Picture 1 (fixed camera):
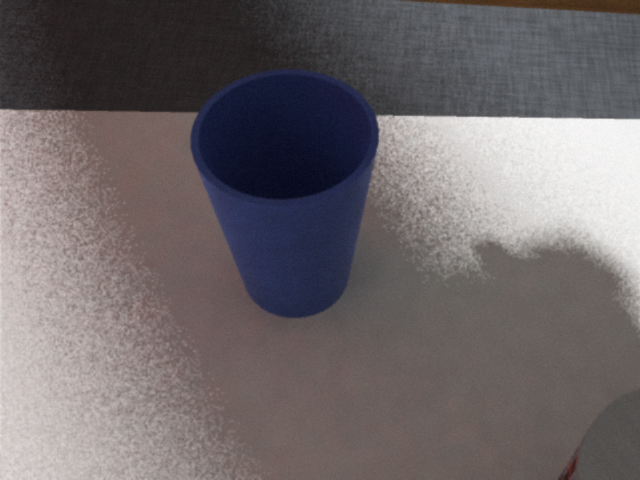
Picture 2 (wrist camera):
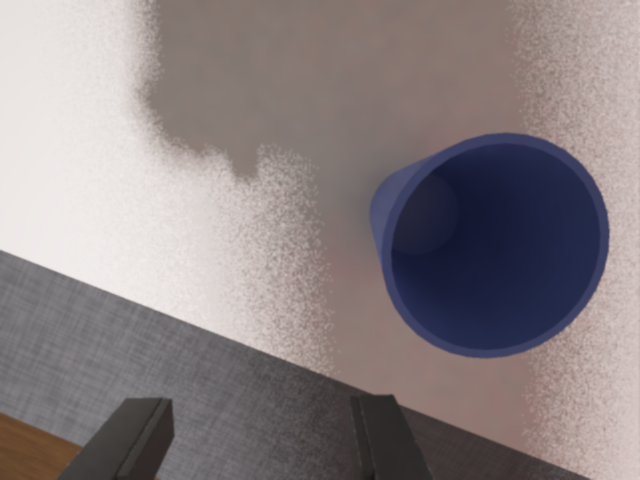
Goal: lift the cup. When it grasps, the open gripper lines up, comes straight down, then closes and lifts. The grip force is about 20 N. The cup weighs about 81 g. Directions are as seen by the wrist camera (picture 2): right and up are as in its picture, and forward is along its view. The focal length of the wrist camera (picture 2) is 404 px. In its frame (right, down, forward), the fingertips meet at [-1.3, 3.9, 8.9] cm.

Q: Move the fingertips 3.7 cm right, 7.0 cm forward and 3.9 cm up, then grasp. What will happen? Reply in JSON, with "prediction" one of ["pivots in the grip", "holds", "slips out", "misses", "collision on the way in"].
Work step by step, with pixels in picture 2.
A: Open fingertips: [332, 238] and [427, 238]
Their height above the table: 9.1 cm
Way in: clear.
The fingers overlap it by 1.7 cm from their tips.
Width at the pads: 0.4 cm
Once gripped, the pads press on it head-on.
Weight: about 81 g
Center of mass: [443, 226], 3.8 cm horizontally from the middle of where it's gripped
The pads can hold that.
Answer: {"prediction": "holds"}
